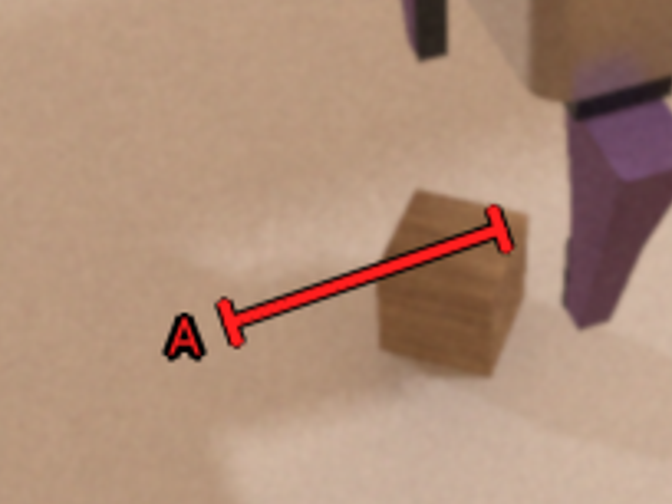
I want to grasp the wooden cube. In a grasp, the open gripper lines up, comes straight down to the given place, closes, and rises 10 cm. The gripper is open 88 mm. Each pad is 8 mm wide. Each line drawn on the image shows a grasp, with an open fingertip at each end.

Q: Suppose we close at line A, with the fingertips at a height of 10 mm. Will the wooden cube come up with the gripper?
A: No
